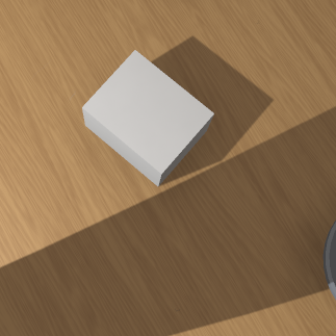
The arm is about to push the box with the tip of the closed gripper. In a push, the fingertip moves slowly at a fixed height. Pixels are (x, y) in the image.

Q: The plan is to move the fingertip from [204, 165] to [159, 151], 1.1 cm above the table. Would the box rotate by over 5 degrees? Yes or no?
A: Yes
